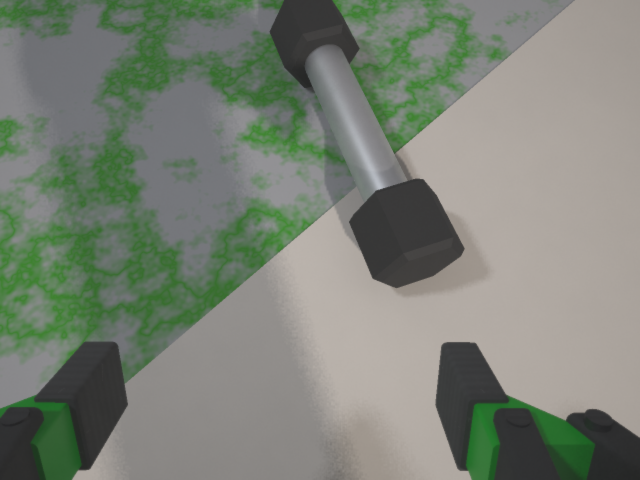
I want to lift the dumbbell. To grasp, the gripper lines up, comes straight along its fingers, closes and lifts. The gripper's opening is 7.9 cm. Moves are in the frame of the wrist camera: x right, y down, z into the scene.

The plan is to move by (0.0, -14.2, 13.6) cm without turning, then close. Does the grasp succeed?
No.

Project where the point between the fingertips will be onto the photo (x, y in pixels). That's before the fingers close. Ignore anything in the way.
(302, 41)

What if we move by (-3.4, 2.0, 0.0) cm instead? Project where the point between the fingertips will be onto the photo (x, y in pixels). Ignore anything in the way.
(144, 454)
